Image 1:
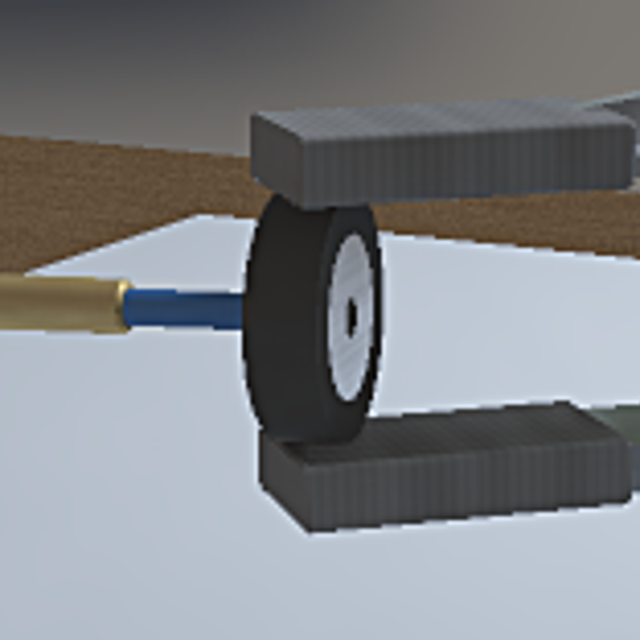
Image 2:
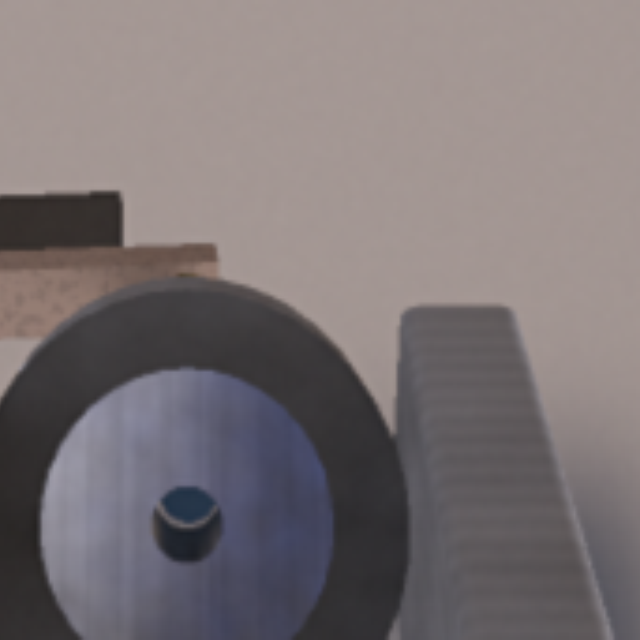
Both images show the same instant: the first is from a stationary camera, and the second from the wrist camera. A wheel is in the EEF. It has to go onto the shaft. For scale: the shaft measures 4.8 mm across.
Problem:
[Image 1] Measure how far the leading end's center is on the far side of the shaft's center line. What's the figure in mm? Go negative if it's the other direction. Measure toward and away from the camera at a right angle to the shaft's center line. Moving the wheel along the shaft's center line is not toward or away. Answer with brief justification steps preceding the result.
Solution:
Image 1: leading end at [277, 314], shaft at [264, 312]
Image 2: leading end at [187, 491], shaft at [188, 490]
Let g be the gap along the axis, d the offset away from image 1's camera, and s the offset downward in image 1
s ≈ 0.2 mm
In image 1 it looks 1.7 mm out along the axis: 0.96 g + 0.29 d = 1.7
In image 2 it looks 0.1 mm out along the axis: 0.22 g + 0.95 d - 0.2 s = 0.1
Solving: g = 1.9 mm, d = -0.3 mm
So: -0.3

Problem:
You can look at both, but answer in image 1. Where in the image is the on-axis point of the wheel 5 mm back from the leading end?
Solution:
[315, 316]

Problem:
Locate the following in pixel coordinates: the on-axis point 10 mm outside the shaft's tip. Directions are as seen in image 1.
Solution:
[339, 315]

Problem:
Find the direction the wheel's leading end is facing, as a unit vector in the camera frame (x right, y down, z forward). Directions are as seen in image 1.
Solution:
[-0.97, -0.06, 0.24]

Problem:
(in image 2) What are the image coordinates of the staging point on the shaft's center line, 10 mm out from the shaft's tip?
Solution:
[189, 523]

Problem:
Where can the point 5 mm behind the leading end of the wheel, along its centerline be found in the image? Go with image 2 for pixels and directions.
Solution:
[187, 507]

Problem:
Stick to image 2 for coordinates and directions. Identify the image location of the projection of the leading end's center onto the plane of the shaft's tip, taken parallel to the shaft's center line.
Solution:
[187, 485]

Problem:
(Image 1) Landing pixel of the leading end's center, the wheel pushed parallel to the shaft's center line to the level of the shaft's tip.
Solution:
[263, 314]

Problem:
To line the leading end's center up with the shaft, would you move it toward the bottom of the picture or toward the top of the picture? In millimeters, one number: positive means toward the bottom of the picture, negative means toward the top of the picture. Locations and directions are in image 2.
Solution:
0.3
